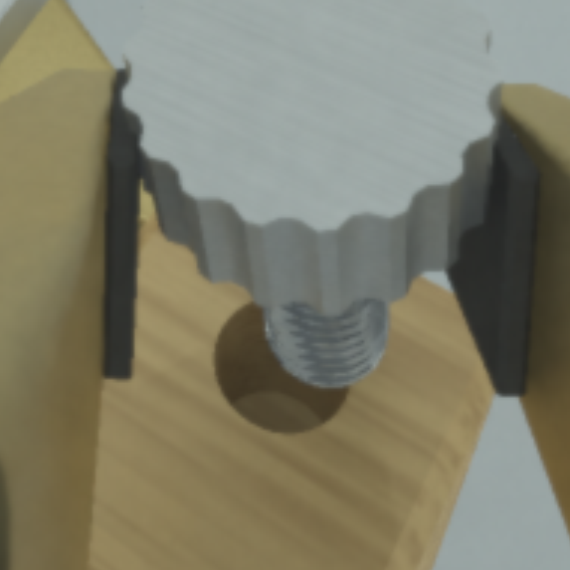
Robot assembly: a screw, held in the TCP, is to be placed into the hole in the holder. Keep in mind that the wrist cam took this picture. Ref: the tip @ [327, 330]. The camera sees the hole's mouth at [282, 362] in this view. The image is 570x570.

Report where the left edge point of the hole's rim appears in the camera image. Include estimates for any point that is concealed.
[214, 347]
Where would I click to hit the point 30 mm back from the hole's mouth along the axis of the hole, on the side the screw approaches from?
[306, 151]
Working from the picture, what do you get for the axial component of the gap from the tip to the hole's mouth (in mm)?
3.1 mm
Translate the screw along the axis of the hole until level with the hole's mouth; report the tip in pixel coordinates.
[324, 348]
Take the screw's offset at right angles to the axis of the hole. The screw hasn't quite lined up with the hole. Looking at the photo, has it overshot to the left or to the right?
It has overshot to the right.
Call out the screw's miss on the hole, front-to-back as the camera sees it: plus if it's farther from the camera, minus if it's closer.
+1.9 mm
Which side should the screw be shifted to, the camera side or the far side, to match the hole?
The camera side, 1.9 mm.
